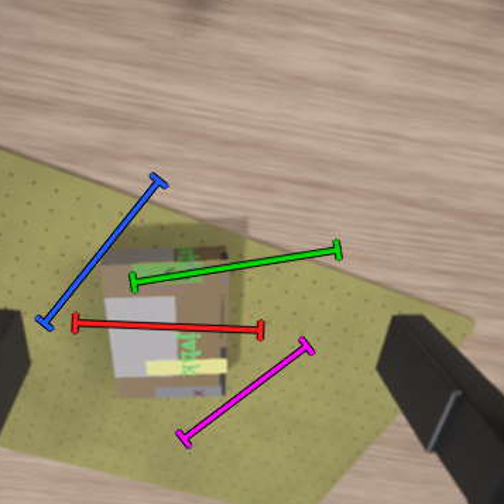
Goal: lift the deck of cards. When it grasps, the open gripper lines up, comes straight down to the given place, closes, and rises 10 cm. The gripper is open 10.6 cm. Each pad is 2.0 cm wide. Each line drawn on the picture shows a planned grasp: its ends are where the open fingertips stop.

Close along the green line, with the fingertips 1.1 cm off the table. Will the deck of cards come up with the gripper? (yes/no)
no
